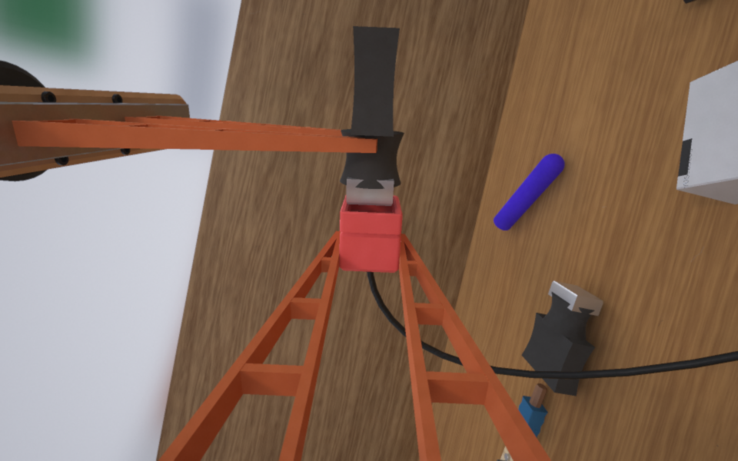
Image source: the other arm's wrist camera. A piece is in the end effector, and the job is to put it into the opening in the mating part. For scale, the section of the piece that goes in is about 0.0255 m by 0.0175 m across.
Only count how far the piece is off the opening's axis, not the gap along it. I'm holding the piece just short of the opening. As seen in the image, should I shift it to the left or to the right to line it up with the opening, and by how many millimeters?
To the right, 0.9 mm
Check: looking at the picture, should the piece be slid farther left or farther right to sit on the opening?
Farther right
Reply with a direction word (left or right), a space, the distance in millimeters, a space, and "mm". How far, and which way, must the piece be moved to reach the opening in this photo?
right 0.9 mm
